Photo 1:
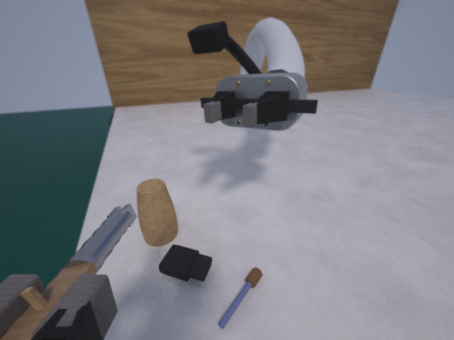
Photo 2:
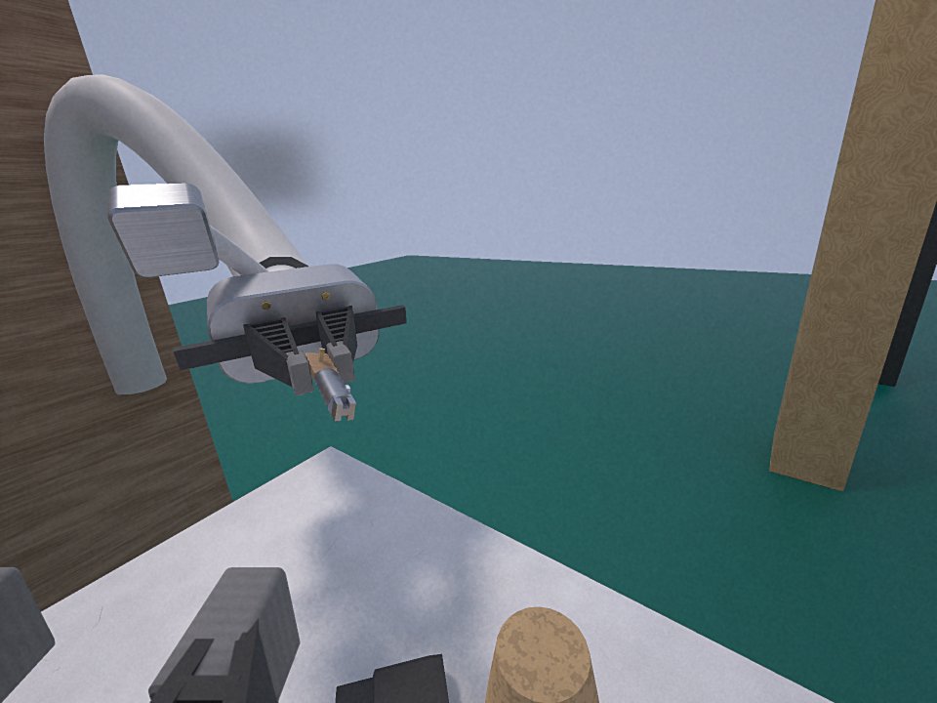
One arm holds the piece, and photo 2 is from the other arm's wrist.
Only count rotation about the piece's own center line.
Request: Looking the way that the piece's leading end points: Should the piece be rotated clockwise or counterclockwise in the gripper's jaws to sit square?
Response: clockwise
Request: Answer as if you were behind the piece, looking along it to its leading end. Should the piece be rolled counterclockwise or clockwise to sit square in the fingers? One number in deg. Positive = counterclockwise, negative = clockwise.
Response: -15.5
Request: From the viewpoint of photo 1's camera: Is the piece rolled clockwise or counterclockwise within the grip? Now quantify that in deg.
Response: counterclockwise, 15.5°
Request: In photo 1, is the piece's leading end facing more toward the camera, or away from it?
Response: away
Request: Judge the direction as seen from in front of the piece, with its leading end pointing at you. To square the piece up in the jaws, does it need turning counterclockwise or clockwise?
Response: counterclockwise
